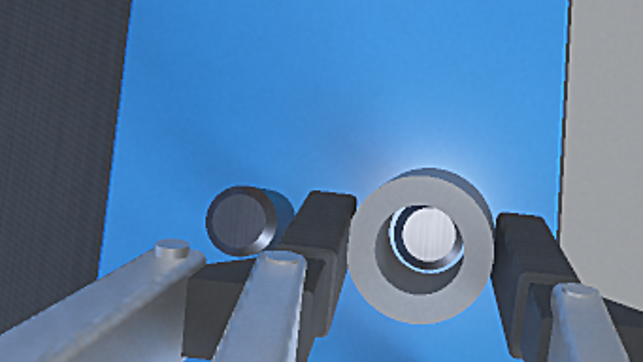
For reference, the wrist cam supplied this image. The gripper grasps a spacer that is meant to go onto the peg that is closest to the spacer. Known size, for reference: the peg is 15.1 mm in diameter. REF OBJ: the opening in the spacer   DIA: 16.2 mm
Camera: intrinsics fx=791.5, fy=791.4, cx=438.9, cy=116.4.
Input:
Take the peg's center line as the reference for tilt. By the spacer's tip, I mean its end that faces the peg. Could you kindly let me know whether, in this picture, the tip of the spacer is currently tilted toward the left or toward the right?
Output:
The tip is tilted toward the right.
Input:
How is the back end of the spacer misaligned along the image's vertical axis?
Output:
Tilted down
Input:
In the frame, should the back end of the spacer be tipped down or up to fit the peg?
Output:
up
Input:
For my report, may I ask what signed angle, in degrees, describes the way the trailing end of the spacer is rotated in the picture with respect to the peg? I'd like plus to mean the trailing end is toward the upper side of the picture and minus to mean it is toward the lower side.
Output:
-8.1°
